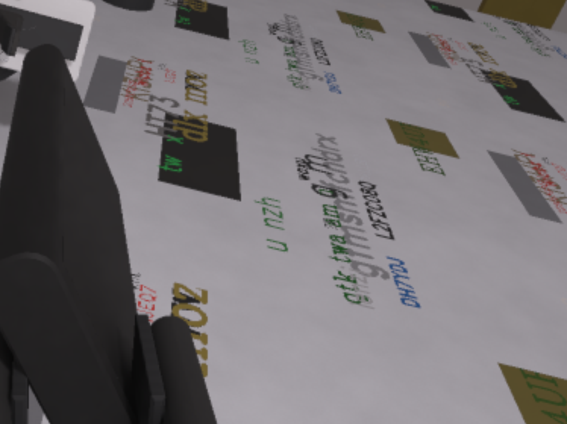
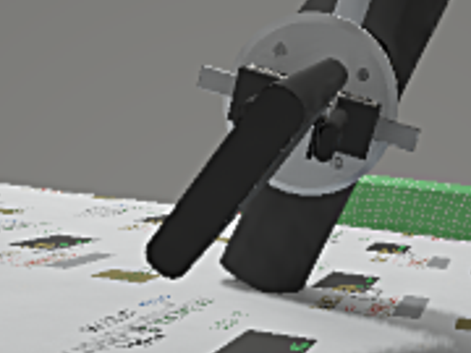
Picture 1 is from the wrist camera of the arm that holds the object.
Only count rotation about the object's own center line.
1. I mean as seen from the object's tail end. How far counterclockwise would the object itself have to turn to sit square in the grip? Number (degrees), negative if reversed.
-23.4
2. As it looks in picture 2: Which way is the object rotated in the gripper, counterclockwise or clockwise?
clockwise
